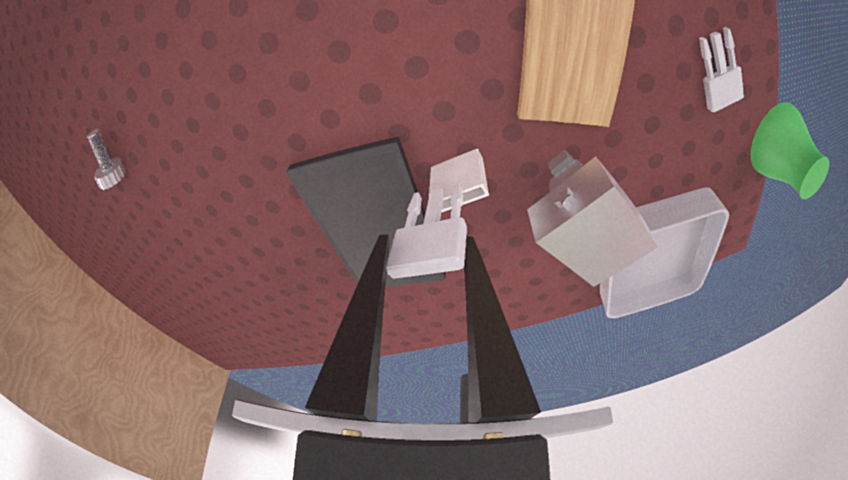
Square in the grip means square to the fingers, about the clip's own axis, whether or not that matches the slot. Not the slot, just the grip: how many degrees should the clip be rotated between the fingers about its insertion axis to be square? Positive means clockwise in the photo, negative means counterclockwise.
23°
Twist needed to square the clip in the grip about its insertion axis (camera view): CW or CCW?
CW
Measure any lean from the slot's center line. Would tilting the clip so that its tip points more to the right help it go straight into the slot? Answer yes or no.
no
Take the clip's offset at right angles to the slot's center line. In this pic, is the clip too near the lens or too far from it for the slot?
Too near
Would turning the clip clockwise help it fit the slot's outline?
No.
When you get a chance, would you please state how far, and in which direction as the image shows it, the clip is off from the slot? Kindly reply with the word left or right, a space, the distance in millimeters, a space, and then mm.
left 9.7 mm
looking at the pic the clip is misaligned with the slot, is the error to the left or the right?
to the left
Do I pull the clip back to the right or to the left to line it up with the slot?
right
